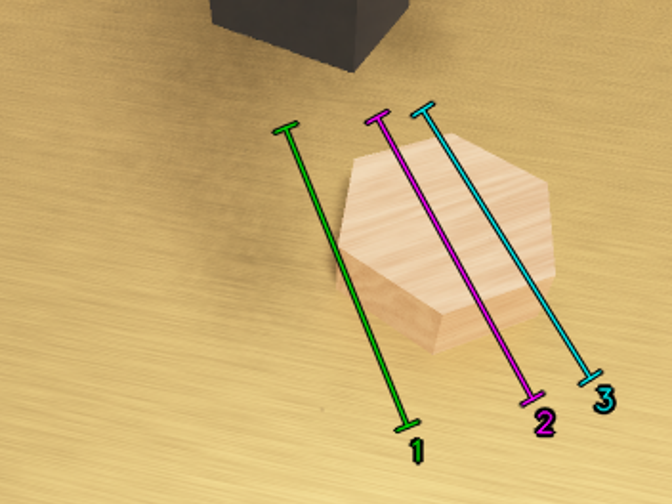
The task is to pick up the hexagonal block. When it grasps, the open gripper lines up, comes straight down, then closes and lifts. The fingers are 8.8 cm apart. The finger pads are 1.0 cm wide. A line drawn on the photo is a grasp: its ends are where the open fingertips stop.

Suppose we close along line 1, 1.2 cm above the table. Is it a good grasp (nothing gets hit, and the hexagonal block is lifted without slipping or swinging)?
No
